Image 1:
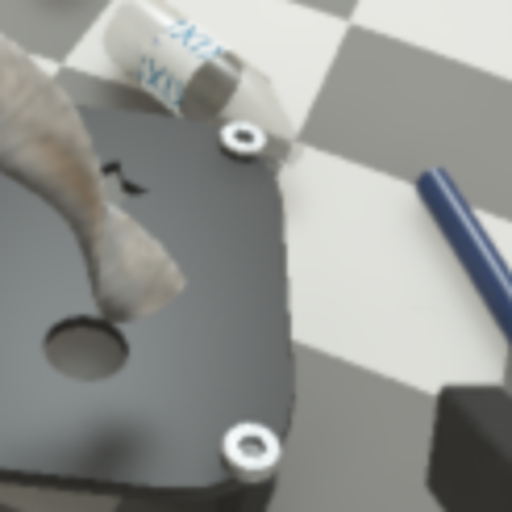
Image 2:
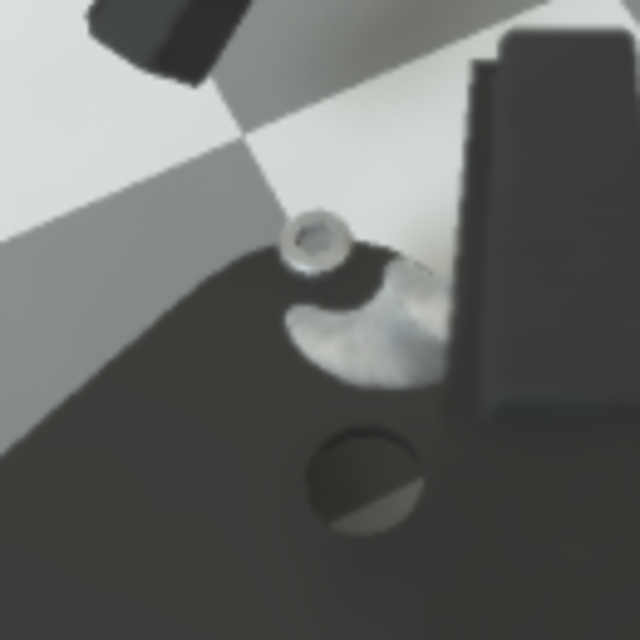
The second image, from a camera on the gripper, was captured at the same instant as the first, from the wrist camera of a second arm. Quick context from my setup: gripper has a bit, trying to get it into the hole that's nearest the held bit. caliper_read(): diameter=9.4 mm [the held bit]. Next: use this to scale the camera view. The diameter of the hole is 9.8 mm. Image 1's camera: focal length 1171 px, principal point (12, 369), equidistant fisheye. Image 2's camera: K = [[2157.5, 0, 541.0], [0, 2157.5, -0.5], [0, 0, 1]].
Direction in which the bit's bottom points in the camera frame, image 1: [0.50, 0.58, 0.64]
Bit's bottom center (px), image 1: (144, 300)
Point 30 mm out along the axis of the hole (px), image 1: (112, 141)
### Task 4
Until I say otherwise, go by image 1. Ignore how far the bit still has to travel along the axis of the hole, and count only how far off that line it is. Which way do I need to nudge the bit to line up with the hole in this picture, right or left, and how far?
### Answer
Left, 5.5 mm
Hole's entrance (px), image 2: (363, 479)
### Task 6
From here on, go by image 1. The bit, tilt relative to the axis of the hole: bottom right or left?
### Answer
Right
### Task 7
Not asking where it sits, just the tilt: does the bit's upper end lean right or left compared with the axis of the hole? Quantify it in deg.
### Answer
Left, 32°
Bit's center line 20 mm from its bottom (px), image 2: (423, 317)
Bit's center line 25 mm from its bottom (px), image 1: (27, 129)
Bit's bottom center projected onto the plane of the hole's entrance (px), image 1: (131, 374)
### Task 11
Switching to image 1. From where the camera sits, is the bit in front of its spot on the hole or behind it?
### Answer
in front
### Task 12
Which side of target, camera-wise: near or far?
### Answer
Near.
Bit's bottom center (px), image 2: (334, 345)
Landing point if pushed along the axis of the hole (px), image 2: (345, 414)
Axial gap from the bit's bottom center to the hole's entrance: 12.0 mm
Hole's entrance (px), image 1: (86, 347)
